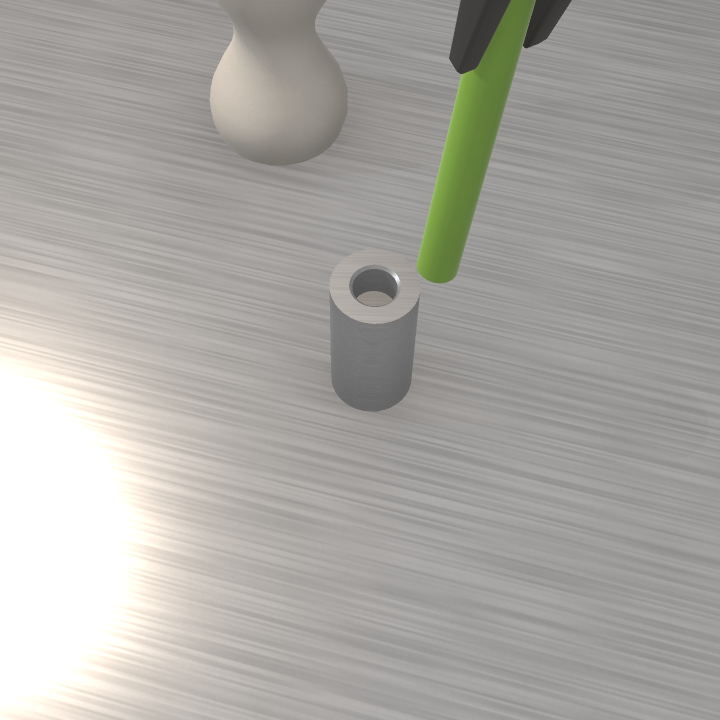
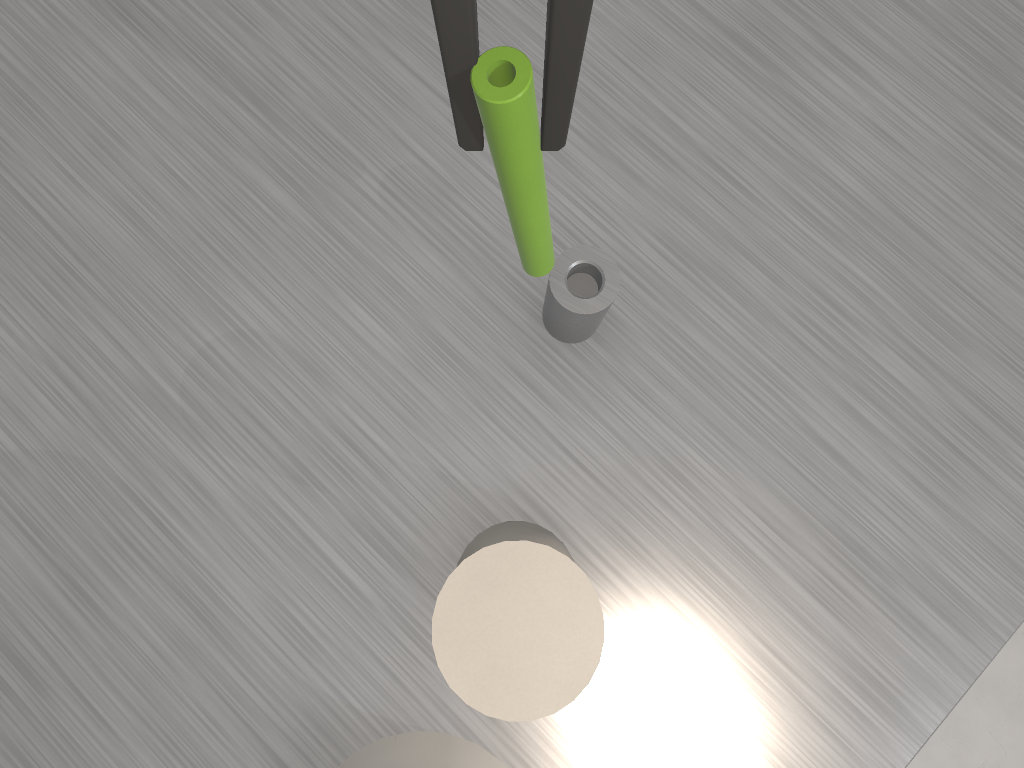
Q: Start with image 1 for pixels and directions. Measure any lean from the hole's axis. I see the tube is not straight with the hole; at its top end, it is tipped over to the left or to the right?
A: It is tipped to the right.
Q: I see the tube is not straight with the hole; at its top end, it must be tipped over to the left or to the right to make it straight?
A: It must be tipped to the left.
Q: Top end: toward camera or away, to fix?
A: toward
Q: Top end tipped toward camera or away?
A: away
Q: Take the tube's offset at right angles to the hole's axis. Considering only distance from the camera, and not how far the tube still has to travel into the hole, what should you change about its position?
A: Move it closer to the camera
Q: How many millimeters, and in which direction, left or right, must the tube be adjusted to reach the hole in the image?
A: 15.9 mm, left
